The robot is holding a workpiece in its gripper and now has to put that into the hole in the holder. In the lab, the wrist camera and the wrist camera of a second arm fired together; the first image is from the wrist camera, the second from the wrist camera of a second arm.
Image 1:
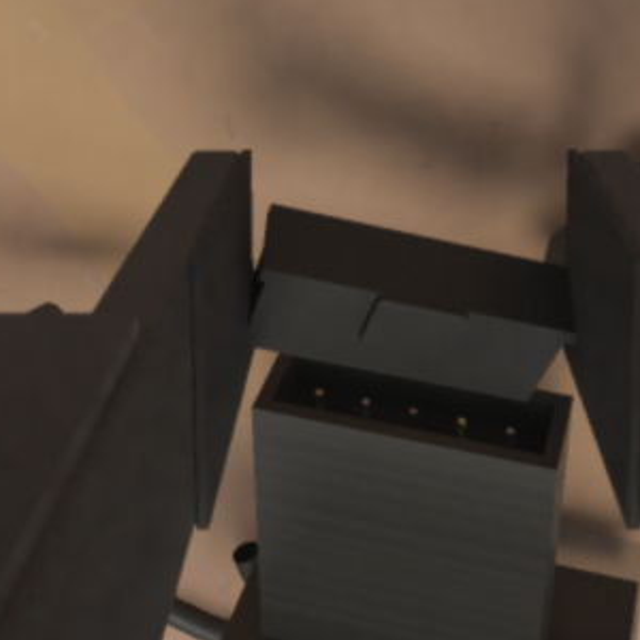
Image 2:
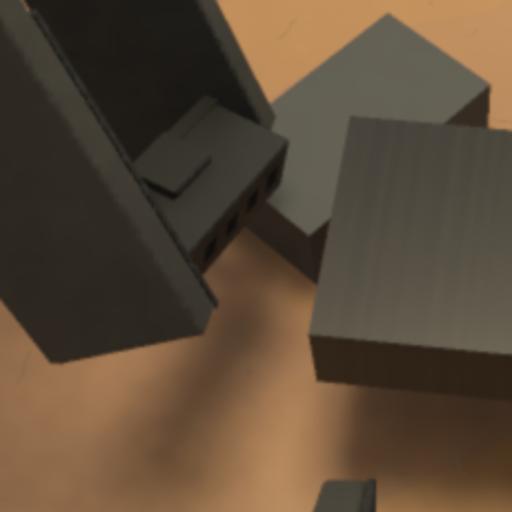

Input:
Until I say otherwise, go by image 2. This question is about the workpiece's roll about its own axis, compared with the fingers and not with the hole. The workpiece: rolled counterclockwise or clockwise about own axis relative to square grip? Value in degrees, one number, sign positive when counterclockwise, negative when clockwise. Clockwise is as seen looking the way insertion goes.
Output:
-2

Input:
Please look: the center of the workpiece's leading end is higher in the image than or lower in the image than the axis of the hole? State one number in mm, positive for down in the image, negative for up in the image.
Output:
-1.7

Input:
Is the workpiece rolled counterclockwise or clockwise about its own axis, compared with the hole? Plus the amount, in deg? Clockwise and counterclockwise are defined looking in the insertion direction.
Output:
counterclockwise, 15°

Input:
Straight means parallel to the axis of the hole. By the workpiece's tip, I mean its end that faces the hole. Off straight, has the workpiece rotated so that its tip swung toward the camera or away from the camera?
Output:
Toward the camera

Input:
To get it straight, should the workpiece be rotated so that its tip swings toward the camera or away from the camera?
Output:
Away from the camera

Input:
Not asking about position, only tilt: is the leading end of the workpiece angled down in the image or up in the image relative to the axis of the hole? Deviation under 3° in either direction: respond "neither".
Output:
down

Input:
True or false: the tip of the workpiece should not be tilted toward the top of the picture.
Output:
False

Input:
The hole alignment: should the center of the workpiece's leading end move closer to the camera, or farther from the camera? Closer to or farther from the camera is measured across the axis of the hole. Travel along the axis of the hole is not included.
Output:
farther

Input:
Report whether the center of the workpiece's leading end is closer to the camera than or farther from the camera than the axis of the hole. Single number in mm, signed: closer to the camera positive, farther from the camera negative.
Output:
5.8
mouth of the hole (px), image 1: [413, 401]
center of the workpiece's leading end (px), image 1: [387, 344]
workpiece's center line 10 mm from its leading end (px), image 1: [413, 292]
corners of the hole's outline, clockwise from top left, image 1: [294, 352], [555, 403], [543, 455], [271, 400]
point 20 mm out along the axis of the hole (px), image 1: [417, 271]
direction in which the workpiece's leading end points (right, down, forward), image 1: [-0.28, 0.69, 0.67]
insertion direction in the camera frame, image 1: [-0.01, 0.86, 0.51]
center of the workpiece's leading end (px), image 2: [231, 224]
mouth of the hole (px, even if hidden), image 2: [333, 246]
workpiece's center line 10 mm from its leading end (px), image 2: [168, 194]
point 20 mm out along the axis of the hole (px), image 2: [195, 233]
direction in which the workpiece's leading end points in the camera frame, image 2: [0.89, 0.44, -0.07]
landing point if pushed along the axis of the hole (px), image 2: [328, 234]
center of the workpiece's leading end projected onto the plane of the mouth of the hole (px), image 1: [385, 431]
